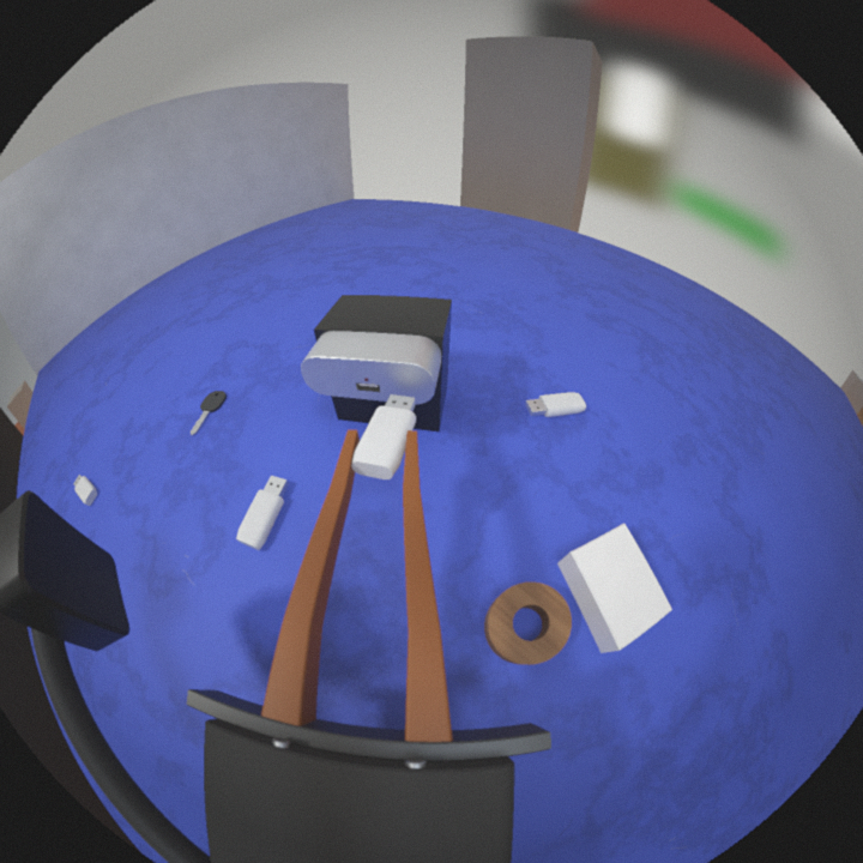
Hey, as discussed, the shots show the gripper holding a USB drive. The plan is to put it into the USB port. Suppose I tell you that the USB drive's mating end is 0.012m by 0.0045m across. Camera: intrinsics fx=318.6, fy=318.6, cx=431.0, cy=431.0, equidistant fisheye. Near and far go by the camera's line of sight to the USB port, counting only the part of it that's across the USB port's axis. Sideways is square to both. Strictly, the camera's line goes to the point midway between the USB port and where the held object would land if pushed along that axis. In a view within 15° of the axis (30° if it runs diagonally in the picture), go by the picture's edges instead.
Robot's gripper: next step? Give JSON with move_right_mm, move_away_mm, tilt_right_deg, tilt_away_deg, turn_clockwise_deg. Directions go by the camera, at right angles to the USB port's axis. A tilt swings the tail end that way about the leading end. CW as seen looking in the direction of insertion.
{"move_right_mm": -18.1, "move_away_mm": 7.0, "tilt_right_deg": 5, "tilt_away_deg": 7, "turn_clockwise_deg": 0}

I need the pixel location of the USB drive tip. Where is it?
(402, 399)

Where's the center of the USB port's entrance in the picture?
(367, 387)

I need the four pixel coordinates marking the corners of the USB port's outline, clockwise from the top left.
(355, 382), (379, 384), (380, 392), (356, 390)

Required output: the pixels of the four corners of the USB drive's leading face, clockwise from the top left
(390, 394), (415, 397), (415, 405), (391, 401)

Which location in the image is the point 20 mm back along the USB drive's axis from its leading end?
(391, 426)

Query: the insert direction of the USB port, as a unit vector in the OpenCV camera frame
[0.15, -0.75, 0.64]

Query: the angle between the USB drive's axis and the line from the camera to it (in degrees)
39

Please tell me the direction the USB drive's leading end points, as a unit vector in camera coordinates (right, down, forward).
[0.19, -0.65, 0.74]

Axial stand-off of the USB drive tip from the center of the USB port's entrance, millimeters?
6.3 mm

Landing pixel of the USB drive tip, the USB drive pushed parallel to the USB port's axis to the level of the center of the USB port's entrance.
(405, 390)

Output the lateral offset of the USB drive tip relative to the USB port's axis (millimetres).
19.4
